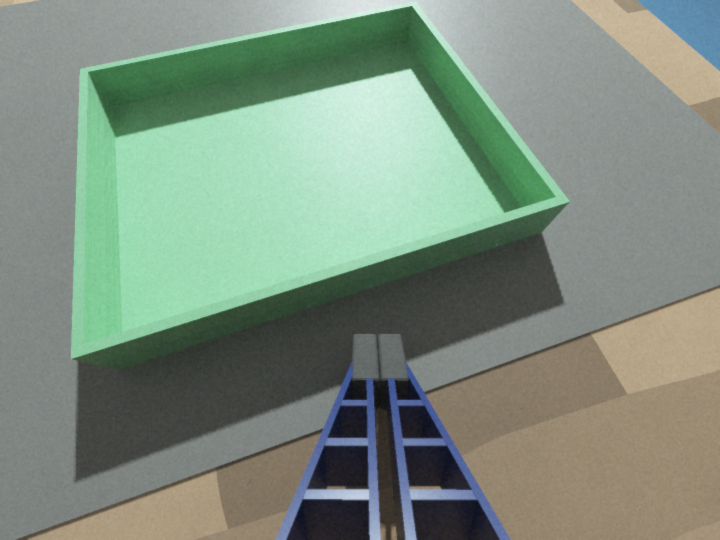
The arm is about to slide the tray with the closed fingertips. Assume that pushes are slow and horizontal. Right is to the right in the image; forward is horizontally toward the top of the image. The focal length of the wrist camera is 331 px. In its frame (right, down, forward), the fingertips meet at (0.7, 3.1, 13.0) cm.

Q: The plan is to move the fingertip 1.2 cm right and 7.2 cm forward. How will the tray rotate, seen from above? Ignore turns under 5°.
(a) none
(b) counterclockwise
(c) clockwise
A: b

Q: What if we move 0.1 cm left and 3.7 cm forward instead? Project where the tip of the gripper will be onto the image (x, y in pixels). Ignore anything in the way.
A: (371, 263)

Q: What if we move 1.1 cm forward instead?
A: (376, 322)
